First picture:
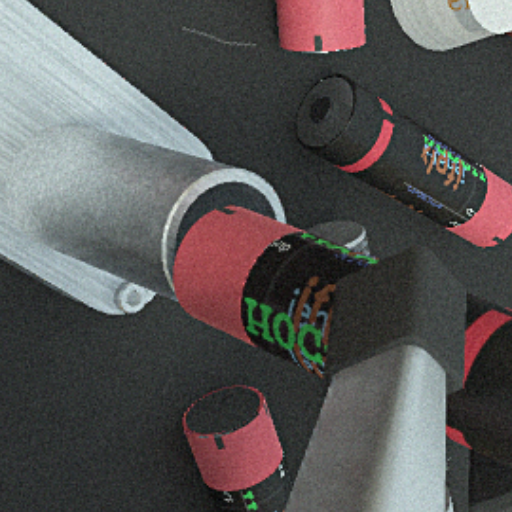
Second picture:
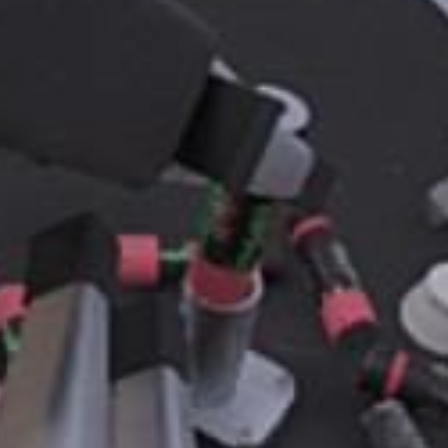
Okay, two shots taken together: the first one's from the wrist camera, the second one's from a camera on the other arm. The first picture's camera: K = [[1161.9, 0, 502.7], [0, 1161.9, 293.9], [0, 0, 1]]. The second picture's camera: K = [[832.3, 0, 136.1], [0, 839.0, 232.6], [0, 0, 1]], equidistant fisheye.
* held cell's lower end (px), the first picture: (221, 263)
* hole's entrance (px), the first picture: (228, 242)
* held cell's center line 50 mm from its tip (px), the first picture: (472, 370)
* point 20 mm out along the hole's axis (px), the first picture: (310, 270)
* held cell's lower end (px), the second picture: (217, 282)
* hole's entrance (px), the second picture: (224, 281)
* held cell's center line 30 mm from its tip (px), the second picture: (241, 210)
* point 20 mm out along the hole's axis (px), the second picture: (234, 231)
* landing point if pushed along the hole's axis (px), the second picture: (216, 287)
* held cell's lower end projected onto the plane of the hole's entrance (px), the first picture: (213, 260)
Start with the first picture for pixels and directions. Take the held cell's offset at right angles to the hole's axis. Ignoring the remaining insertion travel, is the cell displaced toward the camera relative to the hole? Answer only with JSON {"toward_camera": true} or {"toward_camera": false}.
{"toward_camera": true}
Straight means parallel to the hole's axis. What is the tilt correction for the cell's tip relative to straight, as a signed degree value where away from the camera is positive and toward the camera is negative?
+6°
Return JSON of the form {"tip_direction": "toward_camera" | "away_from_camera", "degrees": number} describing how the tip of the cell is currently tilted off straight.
{"tip_direction": "toward_camera", "degrees": 6}
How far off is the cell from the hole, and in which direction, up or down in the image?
3.4 mm down
